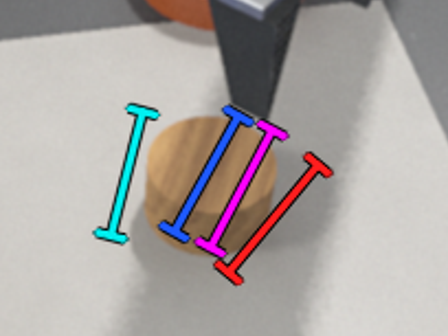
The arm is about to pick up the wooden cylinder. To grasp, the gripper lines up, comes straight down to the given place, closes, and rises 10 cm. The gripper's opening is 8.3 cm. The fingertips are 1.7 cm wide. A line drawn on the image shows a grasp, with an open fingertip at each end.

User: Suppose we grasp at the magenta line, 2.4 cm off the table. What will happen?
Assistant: It's held firmly, and lifts cleanly.
